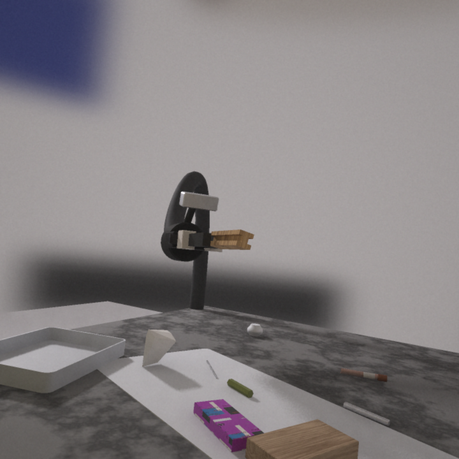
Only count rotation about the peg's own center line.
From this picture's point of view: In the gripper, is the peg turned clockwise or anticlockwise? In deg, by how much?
clockwise, 12°
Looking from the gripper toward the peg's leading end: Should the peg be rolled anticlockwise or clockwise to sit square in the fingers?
clockwise
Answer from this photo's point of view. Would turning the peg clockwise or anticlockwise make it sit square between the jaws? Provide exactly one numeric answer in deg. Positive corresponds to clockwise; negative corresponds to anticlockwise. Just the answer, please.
-12
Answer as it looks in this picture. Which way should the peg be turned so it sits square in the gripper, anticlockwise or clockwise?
anticlockwise
